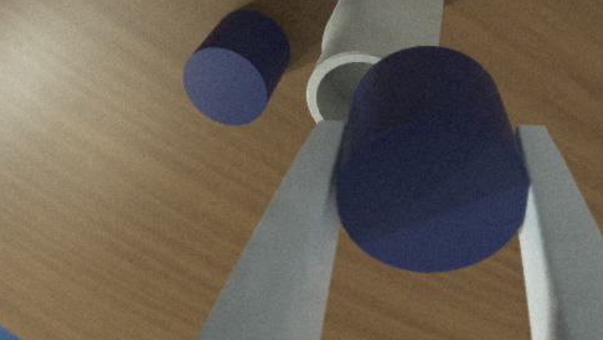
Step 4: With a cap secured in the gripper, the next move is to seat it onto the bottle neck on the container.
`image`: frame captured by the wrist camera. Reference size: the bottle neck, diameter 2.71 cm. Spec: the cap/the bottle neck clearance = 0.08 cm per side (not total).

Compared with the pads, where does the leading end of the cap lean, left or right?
left

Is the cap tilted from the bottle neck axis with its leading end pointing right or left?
left

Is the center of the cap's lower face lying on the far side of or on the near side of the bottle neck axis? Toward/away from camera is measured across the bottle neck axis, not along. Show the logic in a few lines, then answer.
Leading end at (426, 116), bottle neck at (363, 103)
Gap along the axis ≈ 8.1 mm
Pushed straight on, it lands at (429, 95)
Its miss has a component of 21.9 px to the near side
Scale that way ≈ 3.64 px/mm
Offset = 21.9 / 3.64 = 6.0 mm
Answer: near side

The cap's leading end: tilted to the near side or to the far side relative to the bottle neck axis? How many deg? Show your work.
Leading end at (426, 116)
20 mm back along its center line: (431, 170)
If it were straight, that would be at (418, 180)
The difference has a component of 11.7 px to the near side
At about 4.11 px/mm, that's 11.7 / 4.11 = 2.8 mm
Its back end leans asin(2.8 / 20) = 8° that way, so its leading end points to the far side
Answer: 8° to the far side
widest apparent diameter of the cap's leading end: 152 px
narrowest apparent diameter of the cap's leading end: 133 px
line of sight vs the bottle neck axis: 36°
